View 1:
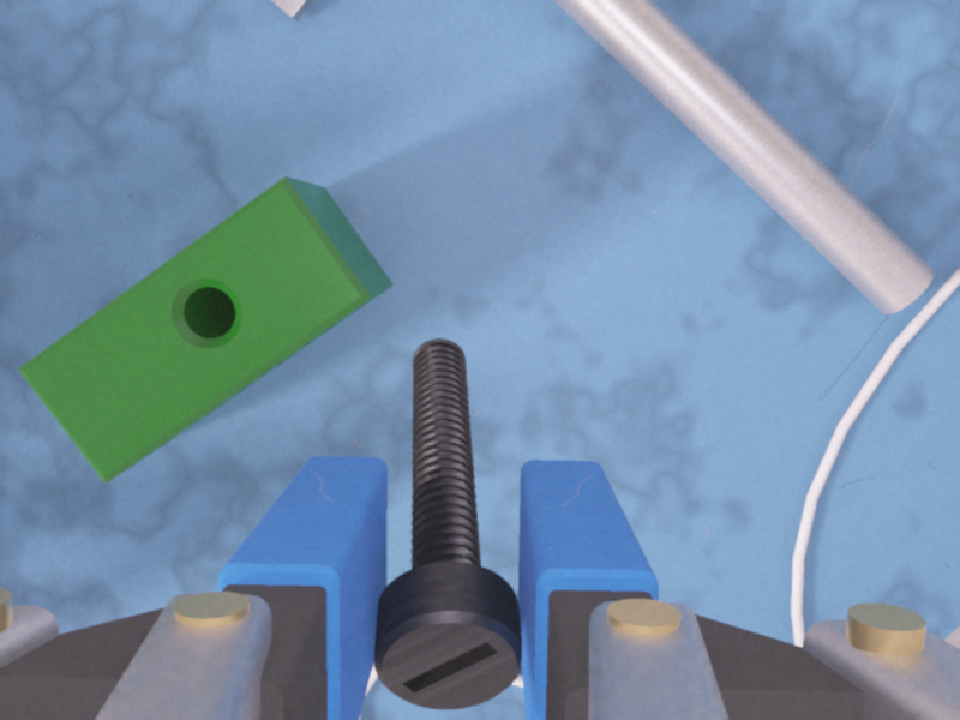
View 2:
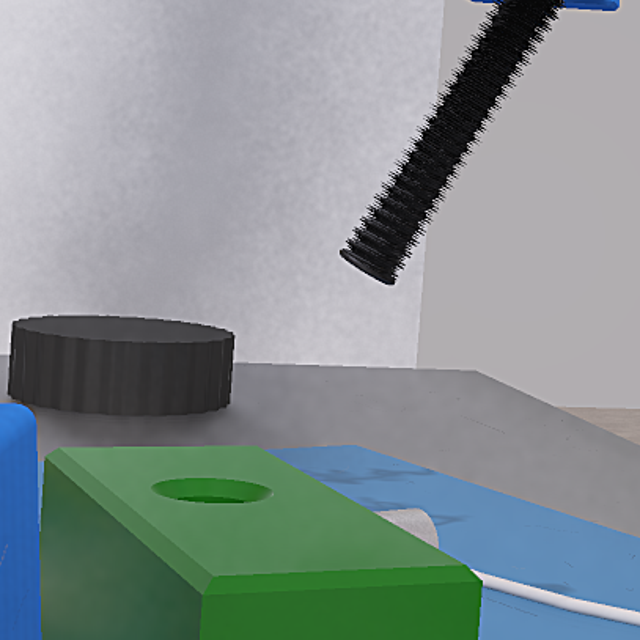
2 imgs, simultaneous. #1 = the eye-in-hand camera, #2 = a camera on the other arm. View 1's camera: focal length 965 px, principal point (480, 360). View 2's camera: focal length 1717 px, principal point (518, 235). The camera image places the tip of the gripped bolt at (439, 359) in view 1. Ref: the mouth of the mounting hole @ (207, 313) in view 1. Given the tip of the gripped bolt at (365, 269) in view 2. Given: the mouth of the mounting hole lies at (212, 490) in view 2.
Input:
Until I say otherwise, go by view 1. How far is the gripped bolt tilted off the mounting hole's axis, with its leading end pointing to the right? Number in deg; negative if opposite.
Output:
-3

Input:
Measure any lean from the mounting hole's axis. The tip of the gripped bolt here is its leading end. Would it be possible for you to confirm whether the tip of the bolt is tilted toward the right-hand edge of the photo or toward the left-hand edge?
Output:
It is tilted toward the left-hand edge.

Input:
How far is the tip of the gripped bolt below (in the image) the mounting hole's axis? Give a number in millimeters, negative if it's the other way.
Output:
+5.1

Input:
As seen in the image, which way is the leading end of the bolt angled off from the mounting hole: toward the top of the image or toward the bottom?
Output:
top

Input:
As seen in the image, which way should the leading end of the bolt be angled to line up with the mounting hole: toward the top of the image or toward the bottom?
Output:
bottom
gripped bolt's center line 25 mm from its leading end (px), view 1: (443, 471)
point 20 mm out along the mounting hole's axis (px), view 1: (167, 325)
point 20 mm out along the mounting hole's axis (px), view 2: (227, 286)
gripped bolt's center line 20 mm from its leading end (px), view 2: (453, 127)
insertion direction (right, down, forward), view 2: [-0.08, 1.00, 0.05]
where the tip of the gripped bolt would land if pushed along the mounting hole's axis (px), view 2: (353, 433)
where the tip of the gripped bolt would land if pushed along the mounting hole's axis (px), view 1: (445, 343)

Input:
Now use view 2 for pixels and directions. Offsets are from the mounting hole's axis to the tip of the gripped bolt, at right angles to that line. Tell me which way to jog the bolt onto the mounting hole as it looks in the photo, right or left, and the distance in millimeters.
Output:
Left, 14.5 millimeters

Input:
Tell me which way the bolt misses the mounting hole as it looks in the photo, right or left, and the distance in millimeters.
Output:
Right, 14.5 millimeters

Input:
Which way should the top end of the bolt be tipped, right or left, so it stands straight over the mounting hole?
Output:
It should be tipped left.
